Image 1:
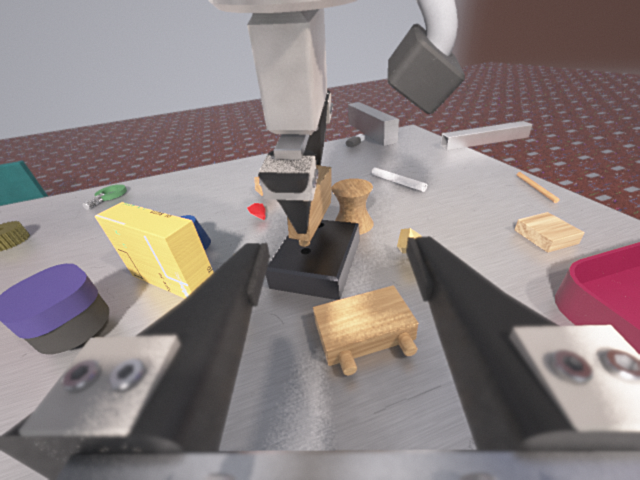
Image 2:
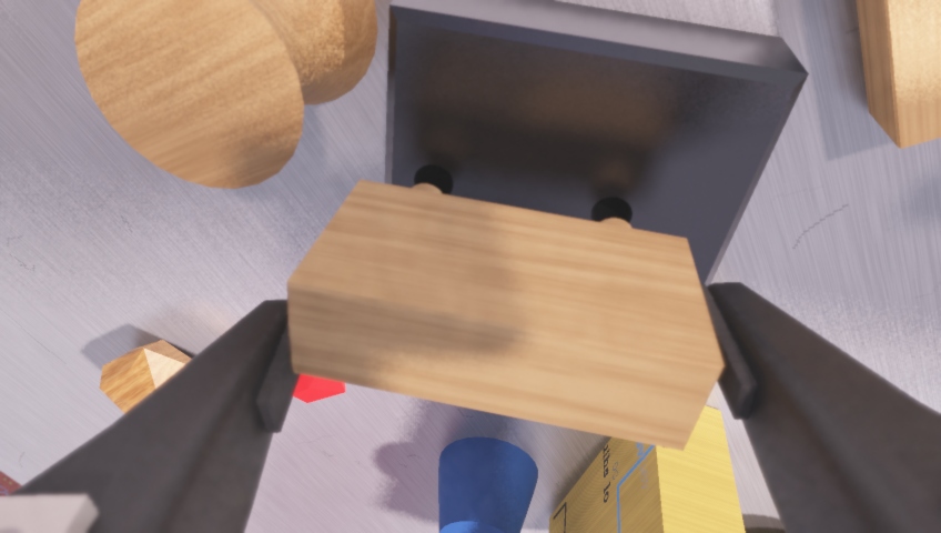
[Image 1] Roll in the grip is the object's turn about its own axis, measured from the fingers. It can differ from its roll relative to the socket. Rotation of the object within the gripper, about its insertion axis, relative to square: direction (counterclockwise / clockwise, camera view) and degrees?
clockwise, 11°
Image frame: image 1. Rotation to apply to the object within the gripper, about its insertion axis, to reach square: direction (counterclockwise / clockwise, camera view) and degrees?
counterclockwise, 11°
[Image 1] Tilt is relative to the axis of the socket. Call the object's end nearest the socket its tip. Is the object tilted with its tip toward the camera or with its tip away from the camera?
It's tilted 2° with its tip away from the camera.
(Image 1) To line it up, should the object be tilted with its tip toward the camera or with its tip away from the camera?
Tilt it 2° with its tip toward the camera.
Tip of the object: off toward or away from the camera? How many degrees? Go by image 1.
Away, 2°
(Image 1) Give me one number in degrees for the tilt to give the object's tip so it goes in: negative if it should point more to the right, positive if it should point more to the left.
-5°
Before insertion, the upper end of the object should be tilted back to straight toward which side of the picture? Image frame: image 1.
Left
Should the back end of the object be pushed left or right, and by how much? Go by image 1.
Left, 5°
